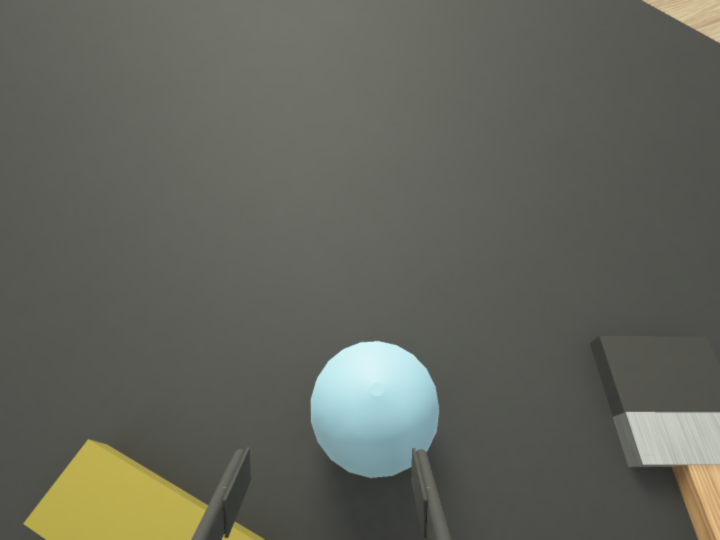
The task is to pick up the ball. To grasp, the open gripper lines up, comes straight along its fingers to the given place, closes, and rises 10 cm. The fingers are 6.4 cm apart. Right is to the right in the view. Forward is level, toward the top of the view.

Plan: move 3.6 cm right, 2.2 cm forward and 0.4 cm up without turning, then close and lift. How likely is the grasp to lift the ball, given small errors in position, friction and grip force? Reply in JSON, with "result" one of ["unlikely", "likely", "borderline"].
{"result": "unlikely"}

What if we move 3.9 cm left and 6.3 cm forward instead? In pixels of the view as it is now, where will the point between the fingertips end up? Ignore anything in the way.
[253, 318]

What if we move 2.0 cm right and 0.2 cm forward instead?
[382, 459]

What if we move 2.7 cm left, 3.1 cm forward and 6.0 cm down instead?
[291, 413]

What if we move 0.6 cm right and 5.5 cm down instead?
[348, 475]
